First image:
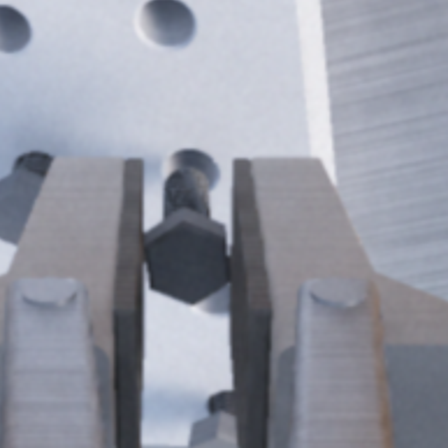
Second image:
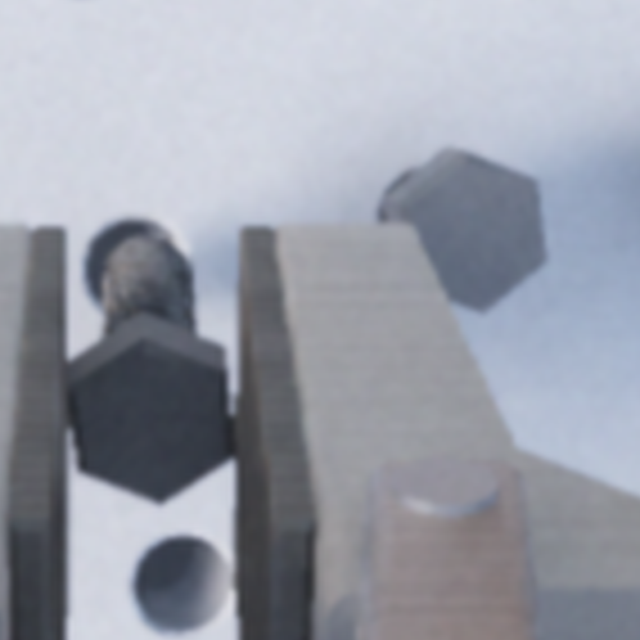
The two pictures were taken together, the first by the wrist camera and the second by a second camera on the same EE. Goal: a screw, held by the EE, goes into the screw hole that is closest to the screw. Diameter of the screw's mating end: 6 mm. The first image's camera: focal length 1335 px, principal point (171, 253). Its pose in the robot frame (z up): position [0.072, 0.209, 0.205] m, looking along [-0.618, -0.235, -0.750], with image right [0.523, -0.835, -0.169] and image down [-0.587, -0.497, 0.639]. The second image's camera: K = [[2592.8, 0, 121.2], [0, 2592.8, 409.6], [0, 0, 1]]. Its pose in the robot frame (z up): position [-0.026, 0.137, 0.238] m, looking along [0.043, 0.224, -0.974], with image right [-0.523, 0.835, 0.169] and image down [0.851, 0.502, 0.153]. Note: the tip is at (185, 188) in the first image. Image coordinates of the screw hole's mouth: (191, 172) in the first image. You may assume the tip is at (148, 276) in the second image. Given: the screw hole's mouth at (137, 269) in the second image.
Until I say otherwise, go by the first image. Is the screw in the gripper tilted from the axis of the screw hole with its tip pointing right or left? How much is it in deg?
6 deg left
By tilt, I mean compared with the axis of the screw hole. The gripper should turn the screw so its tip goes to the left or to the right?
So the tip goes to the right.
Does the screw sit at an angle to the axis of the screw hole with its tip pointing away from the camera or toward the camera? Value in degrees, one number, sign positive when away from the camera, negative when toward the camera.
17
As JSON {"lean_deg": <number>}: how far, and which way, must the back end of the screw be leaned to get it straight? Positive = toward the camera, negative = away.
{"lean_deg": -17}
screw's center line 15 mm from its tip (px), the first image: (187, 235)
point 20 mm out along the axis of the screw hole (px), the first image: (164, 272)
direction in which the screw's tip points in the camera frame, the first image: [0.00, -0.42, 0.91]
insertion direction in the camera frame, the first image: [0.17, -0.64, 0.75]
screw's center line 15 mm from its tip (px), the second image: (150, 368)
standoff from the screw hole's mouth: 3.5 mm
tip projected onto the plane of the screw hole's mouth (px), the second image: (139, 270)
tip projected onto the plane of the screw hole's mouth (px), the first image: (190, 171)
